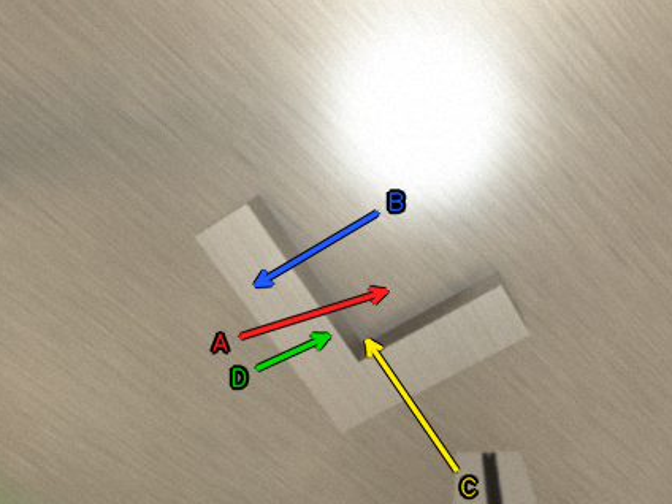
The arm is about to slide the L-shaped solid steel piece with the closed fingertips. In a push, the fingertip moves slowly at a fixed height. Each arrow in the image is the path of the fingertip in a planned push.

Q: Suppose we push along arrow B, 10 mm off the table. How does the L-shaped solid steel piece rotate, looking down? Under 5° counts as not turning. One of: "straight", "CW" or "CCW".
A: CCW
